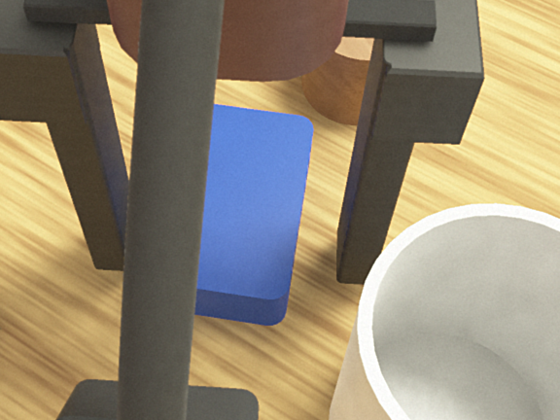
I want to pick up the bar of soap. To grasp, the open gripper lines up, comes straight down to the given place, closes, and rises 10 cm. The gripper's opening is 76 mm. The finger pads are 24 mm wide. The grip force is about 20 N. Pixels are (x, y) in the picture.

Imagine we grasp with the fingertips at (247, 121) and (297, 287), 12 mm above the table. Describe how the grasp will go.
A finger hits the bar of soap on the way in.
